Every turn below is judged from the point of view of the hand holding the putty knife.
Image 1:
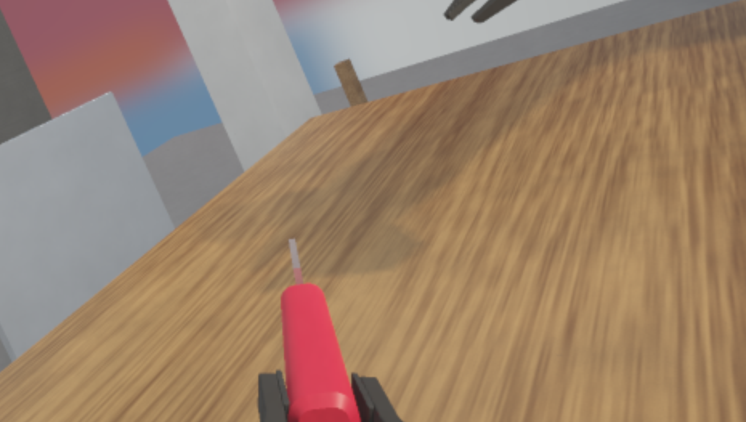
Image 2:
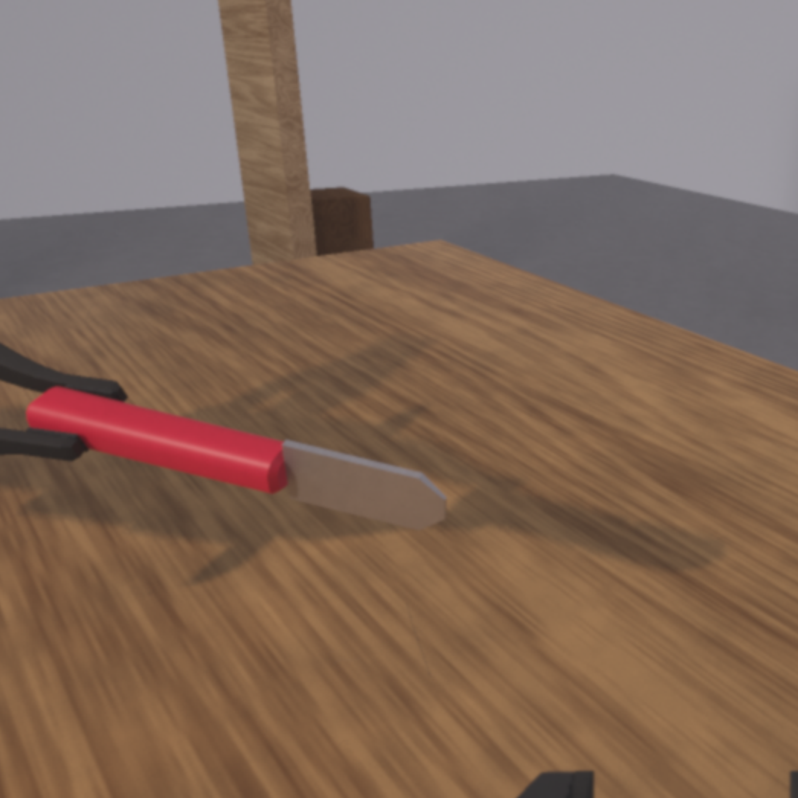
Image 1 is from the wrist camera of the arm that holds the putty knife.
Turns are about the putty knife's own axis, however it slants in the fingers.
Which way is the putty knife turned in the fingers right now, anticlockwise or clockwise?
Anticlockwise
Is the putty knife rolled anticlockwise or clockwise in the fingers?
Anticlockwise
